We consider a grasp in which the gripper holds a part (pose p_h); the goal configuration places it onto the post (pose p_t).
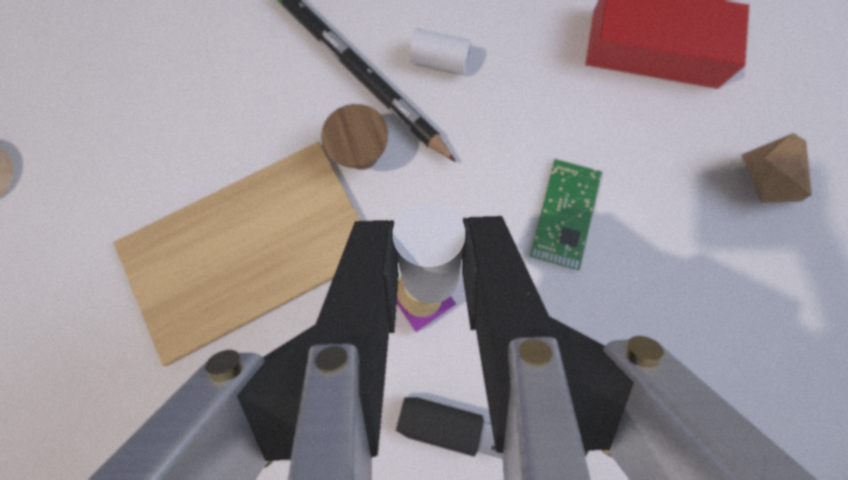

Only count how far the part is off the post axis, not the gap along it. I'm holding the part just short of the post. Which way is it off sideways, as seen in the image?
Right.
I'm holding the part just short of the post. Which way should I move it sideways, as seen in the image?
Left.
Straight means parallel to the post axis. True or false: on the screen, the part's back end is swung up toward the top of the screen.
True
